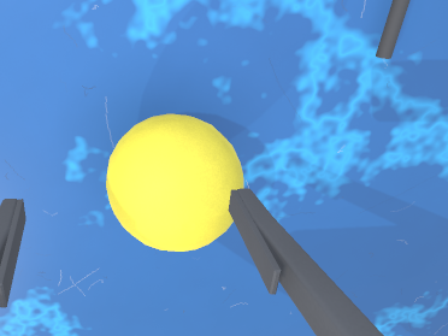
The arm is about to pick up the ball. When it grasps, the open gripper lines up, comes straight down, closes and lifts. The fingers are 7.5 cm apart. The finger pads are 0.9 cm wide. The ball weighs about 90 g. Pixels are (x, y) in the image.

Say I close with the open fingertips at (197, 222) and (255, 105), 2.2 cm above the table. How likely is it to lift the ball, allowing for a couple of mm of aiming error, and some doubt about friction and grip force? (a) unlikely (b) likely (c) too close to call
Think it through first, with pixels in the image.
Way in: clear.
The fingers overlap it by 3.4 cm from their tips.
They only catch its edge, so the first finger pushes it aside.
Answer: a
